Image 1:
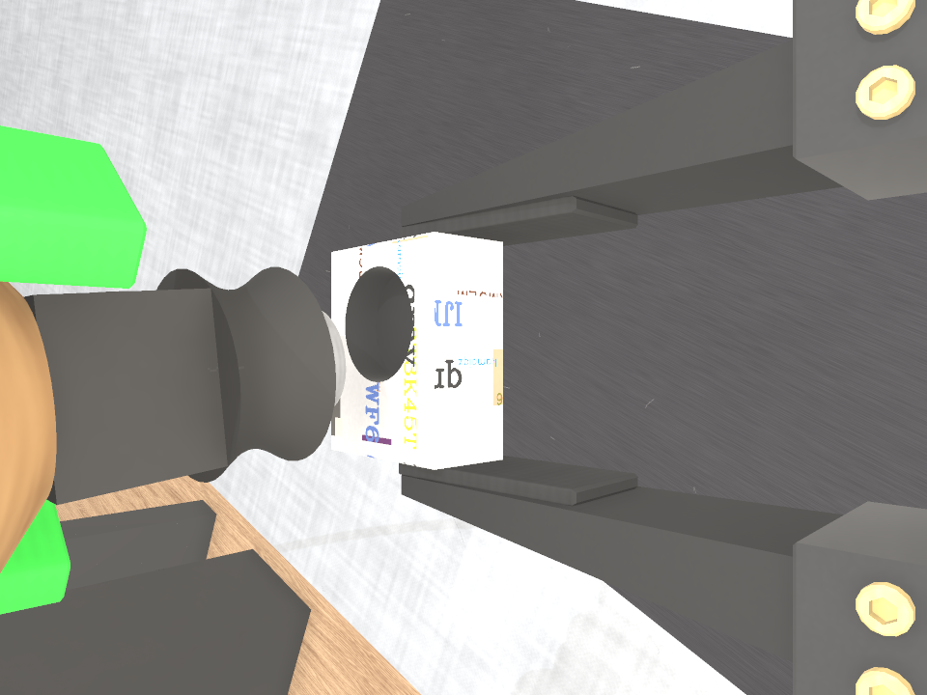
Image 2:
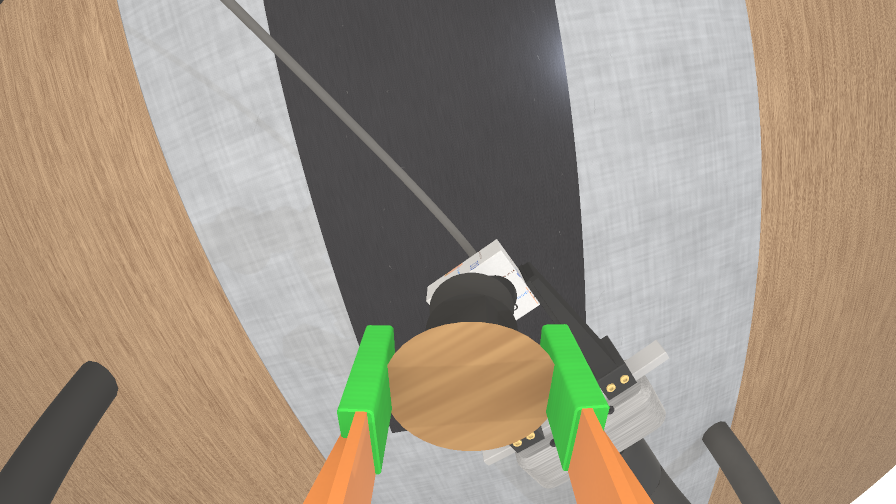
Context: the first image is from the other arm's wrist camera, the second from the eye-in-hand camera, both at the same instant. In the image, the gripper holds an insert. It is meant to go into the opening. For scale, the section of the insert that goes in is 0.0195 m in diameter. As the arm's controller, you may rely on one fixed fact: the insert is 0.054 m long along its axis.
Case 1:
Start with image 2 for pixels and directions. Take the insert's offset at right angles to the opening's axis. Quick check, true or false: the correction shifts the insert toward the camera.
False
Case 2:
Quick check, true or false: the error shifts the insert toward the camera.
True
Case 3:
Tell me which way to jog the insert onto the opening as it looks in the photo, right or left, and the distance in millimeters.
Right, 8.8 millimeters
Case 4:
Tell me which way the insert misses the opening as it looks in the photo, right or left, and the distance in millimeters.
Left, 8.8 millimeters
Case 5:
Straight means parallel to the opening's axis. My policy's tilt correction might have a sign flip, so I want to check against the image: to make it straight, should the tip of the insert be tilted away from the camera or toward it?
The tip should be tilted away from the camera.
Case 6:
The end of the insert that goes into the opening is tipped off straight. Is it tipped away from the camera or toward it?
toward
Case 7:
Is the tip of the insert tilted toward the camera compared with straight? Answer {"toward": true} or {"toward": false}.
{"toward": true}
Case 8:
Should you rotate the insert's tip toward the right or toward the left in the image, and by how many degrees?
Toward the left, 4°
